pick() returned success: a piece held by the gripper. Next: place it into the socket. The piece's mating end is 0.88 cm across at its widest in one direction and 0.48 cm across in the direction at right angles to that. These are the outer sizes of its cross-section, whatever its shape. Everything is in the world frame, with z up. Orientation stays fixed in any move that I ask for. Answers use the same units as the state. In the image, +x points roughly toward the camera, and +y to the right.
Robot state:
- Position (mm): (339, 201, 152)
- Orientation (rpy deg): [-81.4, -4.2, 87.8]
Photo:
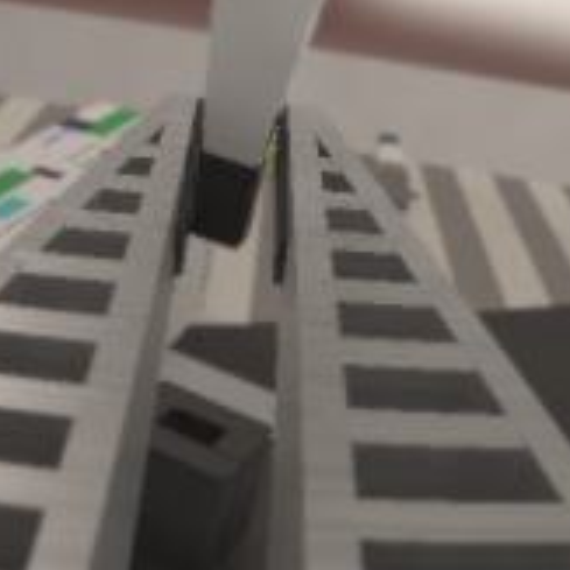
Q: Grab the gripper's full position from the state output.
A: (339, 201, 152)
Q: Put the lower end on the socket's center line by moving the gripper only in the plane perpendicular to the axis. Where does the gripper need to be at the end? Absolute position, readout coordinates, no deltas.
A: (335, 203, 152)
